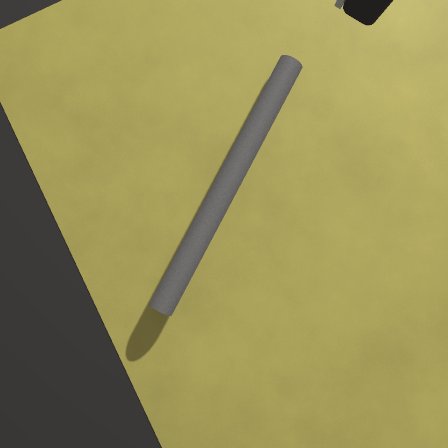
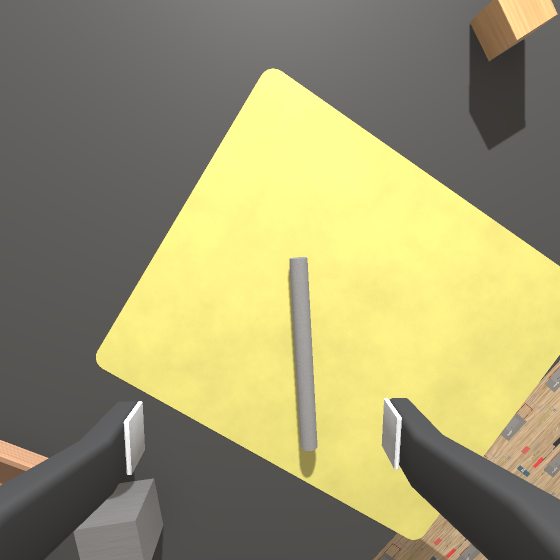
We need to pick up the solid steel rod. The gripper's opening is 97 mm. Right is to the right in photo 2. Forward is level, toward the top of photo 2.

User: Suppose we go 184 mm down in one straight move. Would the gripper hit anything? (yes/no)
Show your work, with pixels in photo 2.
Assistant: Path of the gripper's tip: (264, 423) to (265, 315)
Height above the table: 192 mm to 9 mm
Nothing is in the way.
Answer: no
